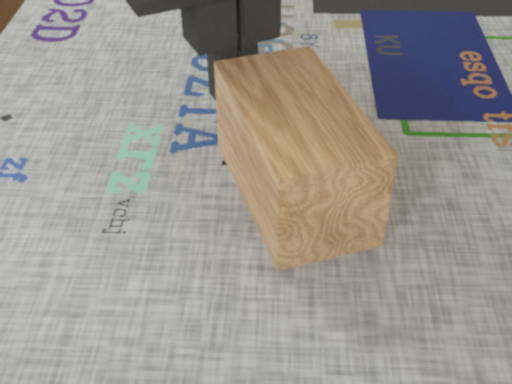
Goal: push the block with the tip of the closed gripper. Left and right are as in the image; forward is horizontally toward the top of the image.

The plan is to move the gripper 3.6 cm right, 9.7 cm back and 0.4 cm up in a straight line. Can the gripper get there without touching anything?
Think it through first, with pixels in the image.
Path of the gripper's tip: (233, 98) to (318, 223)
Height above the table: 1.2 cm to 1.5 cm
After 0.9 cm, a finger hits the block at (213, 61).
Answer: No.
